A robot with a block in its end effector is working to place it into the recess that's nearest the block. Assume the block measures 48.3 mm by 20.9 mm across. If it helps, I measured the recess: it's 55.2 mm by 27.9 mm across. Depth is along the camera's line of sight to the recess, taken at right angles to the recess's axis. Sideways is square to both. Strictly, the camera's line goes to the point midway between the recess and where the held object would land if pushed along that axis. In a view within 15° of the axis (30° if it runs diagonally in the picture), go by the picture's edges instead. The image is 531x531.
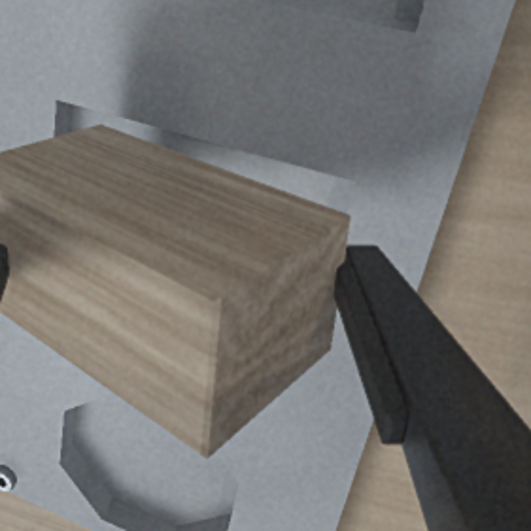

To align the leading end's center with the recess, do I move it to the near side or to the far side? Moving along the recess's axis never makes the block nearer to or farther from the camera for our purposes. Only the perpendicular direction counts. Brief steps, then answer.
Leading end at x=205, y=223, recess at x=185, y=206
Gap along the axis ≈ 13.1 mm
Pushed straight in, it lands at x=228, y=188
Its miss has a component of 39.6 px to the near side
Scale that way ≈ 4.73 px/mm
Offset = 39.6 / 4.73 = 8.4 mm
Final answer: Far side

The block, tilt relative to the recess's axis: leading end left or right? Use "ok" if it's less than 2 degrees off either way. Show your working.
Leading end at x=205, y=223
20 mm back along its center line: x=114, y=268
If it were straight, that would be at x=160, y=294
The difference has a component of 52.7 px left
At about 7.41 px/mm, that's 52.7 / 7.41 = 7.1 mm
Its tail end leans asin(7.1 / 20) = 21° that way, so its leading end points right
Final answer: Right

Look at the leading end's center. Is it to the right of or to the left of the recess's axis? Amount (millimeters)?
4.4 mm right

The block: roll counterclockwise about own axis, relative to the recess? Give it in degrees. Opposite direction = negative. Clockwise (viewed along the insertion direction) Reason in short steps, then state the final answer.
Across its leading end, its midline runs from x=201, y=278 to x=210, y=165
Matched to the recess, that would run from x=196, y=275 to x=215, y=168
So it's rolled about 7° counterclockwise
Final answer: 7

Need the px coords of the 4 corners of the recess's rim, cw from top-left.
x=56, y=99, x=355, y=181, x=319, y=316, x=48, y=226

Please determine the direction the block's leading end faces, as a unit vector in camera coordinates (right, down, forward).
[0.67, -0.20, 0.72]

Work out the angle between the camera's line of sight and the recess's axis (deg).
34

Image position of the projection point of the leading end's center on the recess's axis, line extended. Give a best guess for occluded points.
x=159, y=242
